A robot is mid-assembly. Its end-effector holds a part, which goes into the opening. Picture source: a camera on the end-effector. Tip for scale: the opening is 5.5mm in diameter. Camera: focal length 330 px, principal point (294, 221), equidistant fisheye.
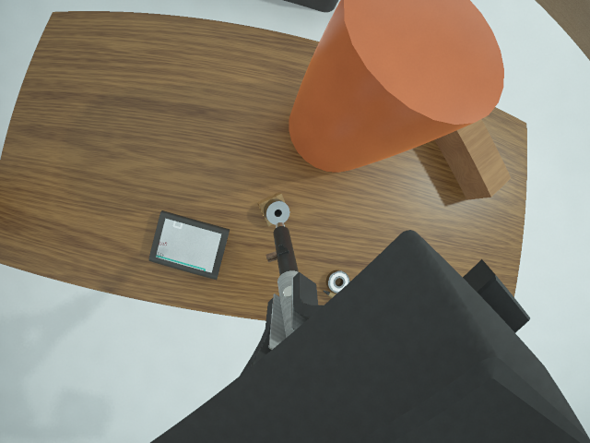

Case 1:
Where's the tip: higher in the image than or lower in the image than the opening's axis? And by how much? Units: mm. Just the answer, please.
higher, 11.3 mm
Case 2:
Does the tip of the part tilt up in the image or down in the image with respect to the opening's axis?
up
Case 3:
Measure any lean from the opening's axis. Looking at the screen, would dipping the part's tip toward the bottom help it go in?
Yes
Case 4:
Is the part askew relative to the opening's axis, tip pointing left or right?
right
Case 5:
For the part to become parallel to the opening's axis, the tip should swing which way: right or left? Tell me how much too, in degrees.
left, 10°
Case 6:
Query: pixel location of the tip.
(280, 226)
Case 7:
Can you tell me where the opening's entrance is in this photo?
(278, 213)
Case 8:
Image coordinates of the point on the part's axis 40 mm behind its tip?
(289, 274)
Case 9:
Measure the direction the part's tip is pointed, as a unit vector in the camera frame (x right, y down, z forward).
[-0.14, -0.51, 0.85]
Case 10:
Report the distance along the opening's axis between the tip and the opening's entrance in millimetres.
63.8 mm
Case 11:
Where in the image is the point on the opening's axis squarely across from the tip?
(309, 242)
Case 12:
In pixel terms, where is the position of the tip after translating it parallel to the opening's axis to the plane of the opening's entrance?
(255, 199)
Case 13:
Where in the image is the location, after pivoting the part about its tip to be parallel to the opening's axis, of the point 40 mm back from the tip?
(306, 253)
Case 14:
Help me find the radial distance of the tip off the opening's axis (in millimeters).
20.3 mm
